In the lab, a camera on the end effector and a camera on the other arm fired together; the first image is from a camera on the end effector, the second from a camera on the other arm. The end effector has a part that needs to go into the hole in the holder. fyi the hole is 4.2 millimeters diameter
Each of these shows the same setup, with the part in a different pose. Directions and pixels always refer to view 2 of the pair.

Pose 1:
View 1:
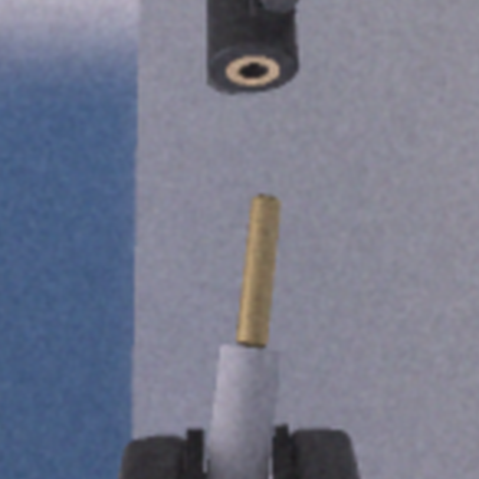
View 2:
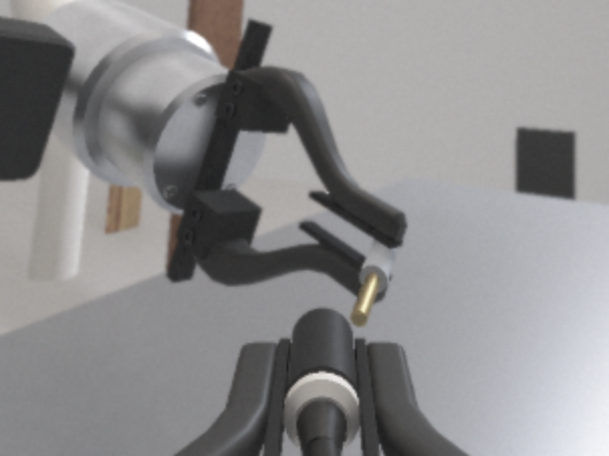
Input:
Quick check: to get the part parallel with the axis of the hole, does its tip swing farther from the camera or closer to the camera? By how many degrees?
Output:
Closer, 3 degrees
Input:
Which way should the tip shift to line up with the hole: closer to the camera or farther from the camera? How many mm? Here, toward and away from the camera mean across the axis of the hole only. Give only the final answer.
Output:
Closer, 4.4 mm
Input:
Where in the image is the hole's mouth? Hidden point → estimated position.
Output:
(322, 337)

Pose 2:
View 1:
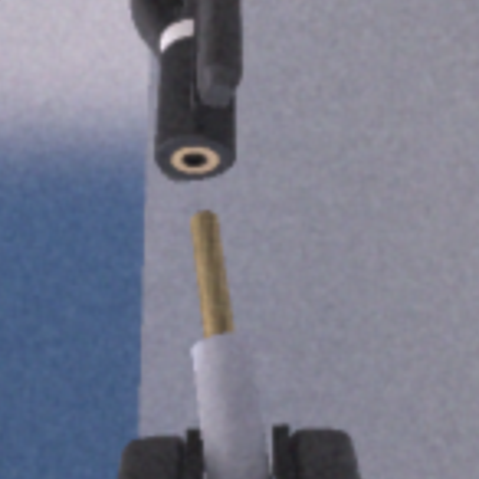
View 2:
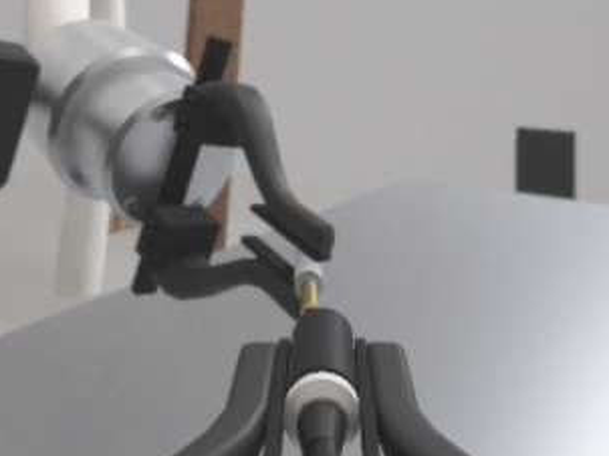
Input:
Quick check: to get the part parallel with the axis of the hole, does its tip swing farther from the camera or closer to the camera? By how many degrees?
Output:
Farther, 8 degrees
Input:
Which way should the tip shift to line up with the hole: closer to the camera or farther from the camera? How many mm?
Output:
Closer, 0.8 mm
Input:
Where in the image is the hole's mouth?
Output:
(322, 337)

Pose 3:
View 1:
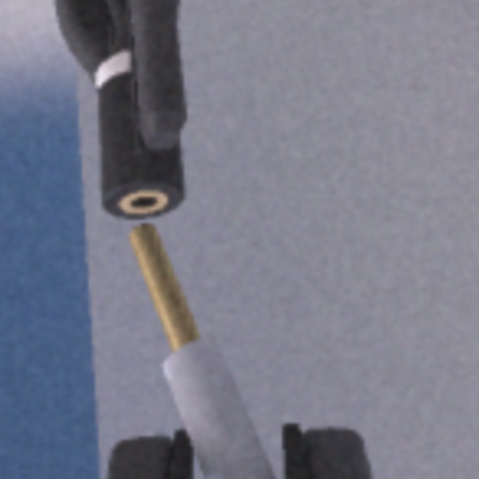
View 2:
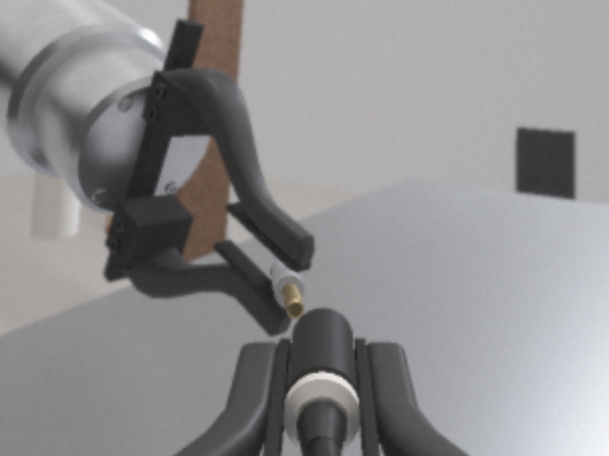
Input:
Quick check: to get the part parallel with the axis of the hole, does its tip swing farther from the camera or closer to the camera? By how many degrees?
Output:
Farther, 16 degrees
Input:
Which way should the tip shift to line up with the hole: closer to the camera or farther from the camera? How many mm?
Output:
Farther, 1.9 mm
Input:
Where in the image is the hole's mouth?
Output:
(322, 337)
